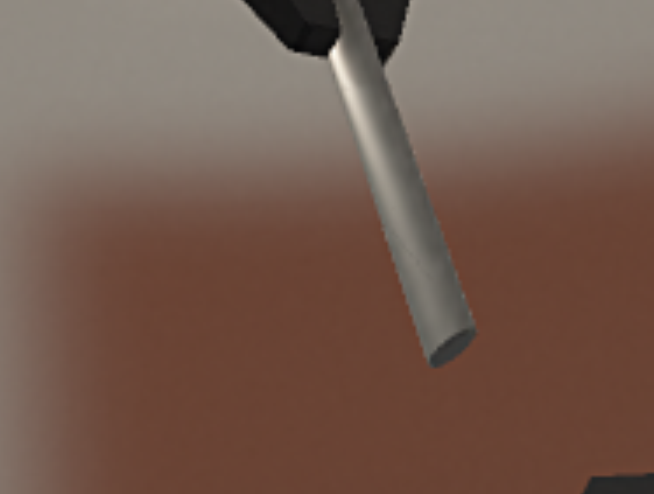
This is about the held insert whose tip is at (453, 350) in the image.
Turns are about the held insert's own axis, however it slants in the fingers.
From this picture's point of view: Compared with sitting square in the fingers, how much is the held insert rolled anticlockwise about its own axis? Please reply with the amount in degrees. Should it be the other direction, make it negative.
-13

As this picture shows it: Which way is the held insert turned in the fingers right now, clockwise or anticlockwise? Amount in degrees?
13 degrees clockwise

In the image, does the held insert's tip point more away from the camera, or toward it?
Toward

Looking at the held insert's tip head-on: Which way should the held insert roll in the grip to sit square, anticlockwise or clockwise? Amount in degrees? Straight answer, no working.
13 degrees anticlockwise

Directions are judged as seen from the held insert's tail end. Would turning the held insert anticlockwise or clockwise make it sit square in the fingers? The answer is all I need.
Clockwise
